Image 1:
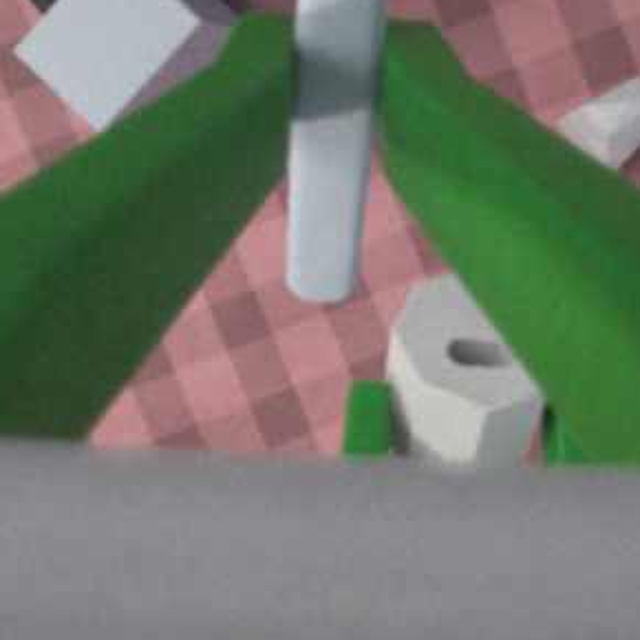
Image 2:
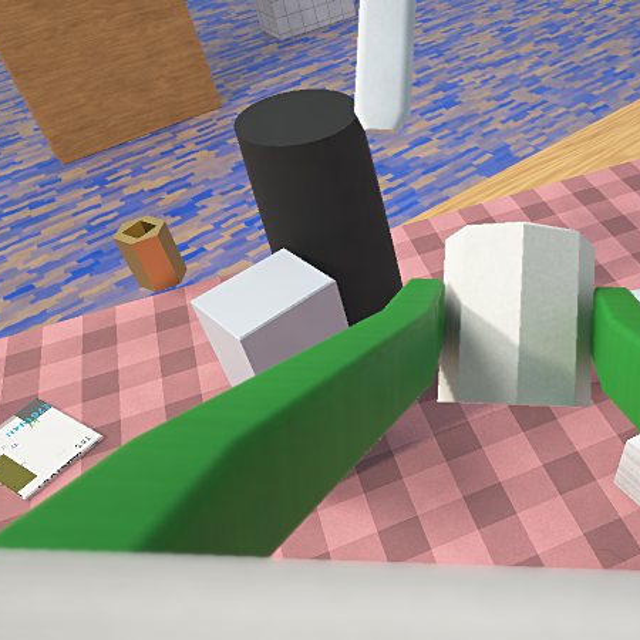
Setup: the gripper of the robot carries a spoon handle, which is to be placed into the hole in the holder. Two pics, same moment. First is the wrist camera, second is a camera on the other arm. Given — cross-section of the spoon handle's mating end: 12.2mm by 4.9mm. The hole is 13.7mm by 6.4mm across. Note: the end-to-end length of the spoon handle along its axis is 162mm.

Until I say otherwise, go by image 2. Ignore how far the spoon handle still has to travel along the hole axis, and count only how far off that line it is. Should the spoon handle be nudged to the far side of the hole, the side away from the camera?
Yes
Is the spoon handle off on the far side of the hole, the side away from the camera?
No
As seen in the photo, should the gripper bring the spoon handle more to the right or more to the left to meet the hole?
It should bring it more to the right.
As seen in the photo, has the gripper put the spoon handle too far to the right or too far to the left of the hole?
It has put it too far to the left.
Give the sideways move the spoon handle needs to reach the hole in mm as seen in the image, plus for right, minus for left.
+31.9 mm
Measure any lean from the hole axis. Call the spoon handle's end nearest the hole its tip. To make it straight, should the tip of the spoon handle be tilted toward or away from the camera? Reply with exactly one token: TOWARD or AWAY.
TOWARD
